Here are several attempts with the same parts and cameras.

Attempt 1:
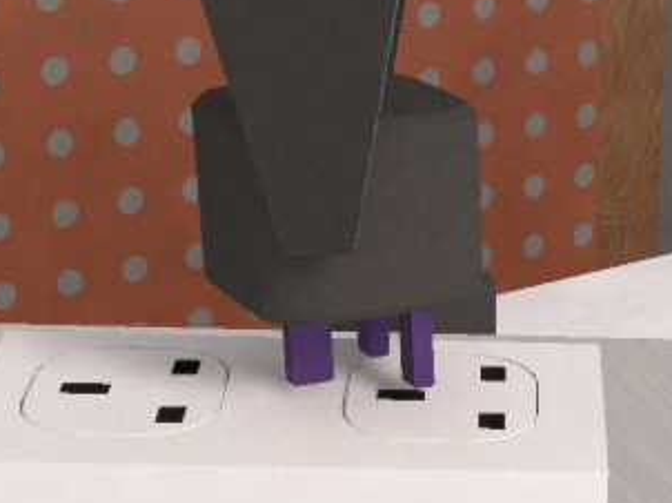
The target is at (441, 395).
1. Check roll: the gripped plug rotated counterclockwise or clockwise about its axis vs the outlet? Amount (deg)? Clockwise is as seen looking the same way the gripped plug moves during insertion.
25 degrees counterclockwise

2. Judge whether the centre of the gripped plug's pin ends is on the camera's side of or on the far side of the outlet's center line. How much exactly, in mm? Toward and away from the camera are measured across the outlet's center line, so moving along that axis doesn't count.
5.7 mm to the far side

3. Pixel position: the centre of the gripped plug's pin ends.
(348, 375)

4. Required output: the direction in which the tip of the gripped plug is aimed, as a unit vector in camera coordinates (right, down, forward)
[0.00, 0.93, 0.37]

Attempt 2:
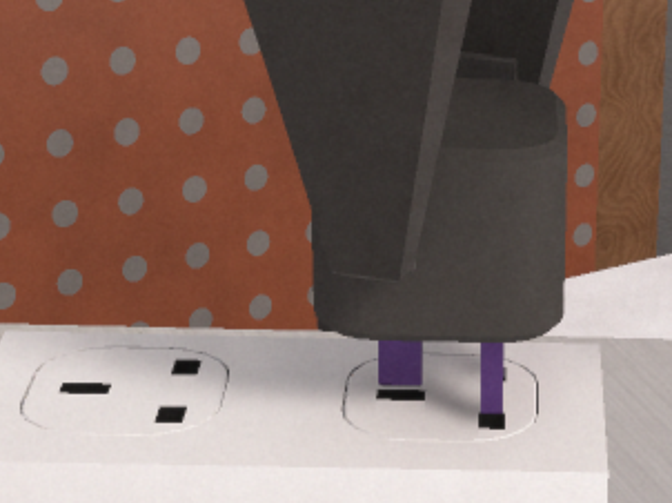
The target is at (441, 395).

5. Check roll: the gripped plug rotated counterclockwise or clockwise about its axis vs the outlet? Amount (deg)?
0 degrees

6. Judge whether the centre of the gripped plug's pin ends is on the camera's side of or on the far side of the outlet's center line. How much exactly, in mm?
0.0 mm

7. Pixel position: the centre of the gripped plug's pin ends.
(441, 383)

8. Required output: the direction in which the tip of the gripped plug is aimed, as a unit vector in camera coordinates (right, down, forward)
[-0.05, 0.89, 0.45]

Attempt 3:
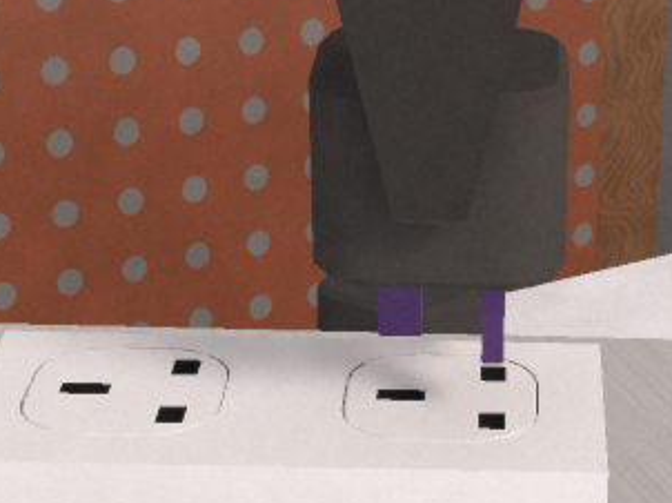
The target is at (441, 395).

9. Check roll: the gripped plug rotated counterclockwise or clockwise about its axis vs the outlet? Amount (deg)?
0 degrees

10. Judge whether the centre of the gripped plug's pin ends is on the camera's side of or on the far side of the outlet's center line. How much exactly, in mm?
0.0 mm

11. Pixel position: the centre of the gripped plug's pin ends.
(441, 334)

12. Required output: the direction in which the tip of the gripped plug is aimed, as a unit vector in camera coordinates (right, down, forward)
[-0.05, 0.89, 0.46]

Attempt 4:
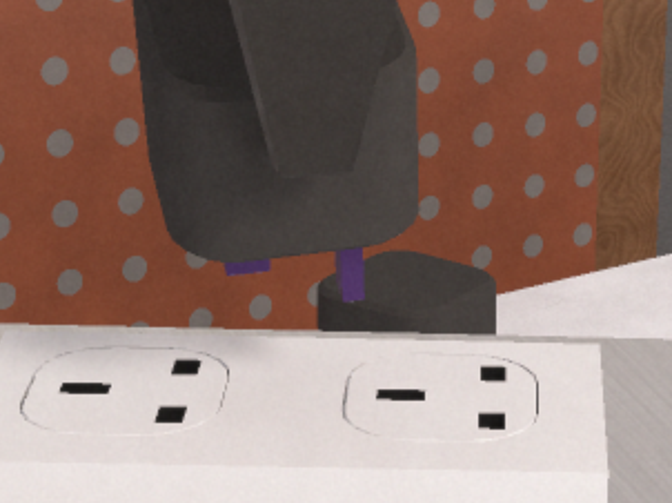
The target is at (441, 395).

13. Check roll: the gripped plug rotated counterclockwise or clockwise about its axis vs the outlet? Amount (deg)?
15 degrees counterclockwise

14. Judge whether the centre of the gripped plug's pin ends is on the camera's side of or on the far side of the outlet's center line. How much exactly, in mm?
10.6 mm to the far side

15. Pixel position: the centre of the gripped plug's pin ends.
(287, 264)

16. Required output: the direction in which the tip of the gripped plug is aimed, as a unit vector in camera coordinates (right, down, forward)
[-0.07, 0.73, 0.68]

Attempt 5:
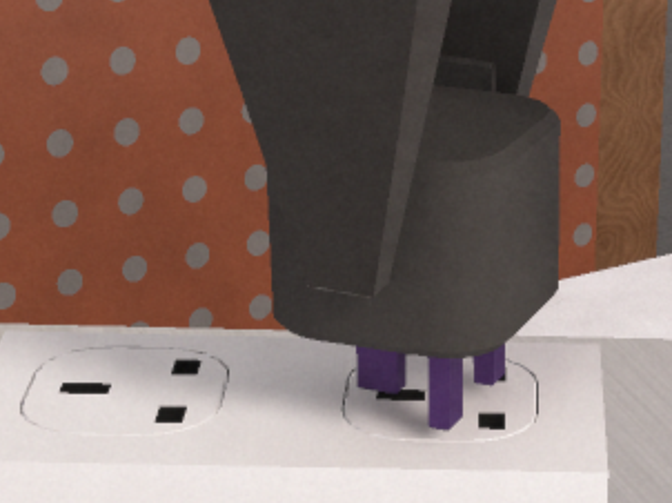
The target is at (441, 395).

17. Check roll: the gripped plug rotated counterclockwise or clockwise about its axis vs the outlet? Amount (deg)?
20 degrees clockwise

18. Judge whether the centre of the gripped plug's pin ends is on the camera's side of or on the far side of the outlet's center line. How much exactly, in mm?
4.7 mm to the camera's side

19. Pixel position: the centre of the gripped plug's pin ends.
(419, 394)

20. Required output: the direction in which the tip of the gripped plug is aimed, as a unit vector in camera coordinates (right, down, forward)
[-0.04, 0.89, 0.45]

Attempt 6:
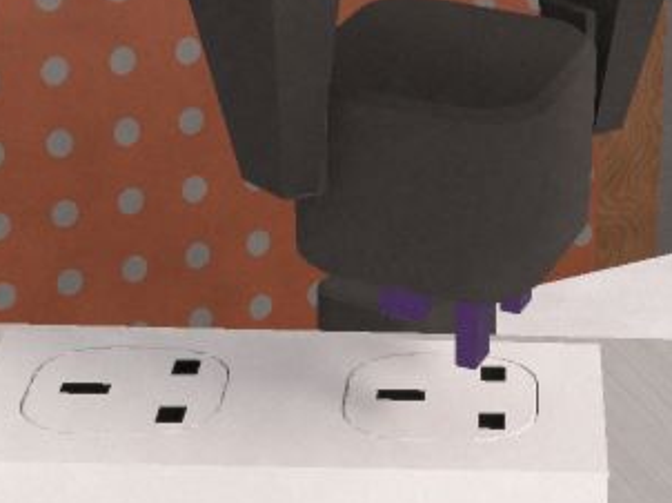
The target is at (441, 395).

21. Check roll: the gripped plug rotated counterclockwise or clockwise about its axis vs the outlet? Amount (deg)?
20 degrees clockwise

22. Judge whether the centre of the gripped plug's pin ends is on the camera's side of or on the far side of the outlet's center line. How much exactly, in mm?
9.2 mm to the camera's side

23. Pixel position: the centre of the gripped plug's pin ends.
(444, 323)

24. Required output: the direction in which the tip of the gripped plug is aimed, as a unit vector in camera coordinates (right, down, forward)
[-0.06, 0.83, 0.56]

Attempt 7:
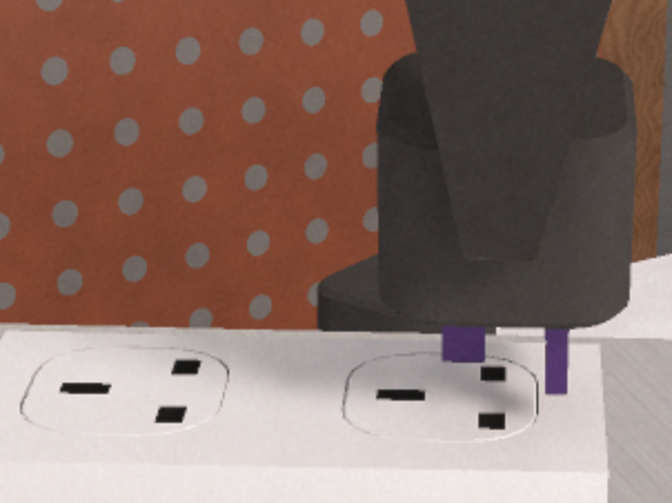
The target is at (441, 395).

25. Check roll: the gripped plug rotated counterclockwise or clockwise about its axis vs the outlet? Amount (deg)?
0 degrees

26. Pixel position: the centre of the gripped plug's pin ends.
(504, 359)

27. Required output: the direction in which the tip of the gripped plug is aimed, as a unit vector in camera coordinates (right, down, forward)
[-0.06, 0.85, 0.52]

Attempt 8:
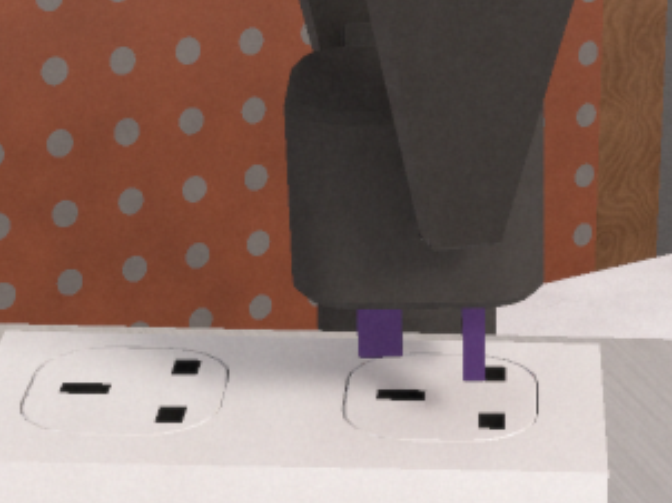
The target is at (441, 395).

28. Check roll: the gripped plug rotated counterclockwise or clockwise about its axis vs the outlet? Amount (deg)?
2 degrees counterclockwise

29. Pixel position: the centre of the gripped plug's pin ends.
(421, 354)

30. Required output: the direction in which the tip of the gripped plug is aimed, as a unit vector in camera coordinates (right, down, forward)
[-0.03, 0.89, 0.45]
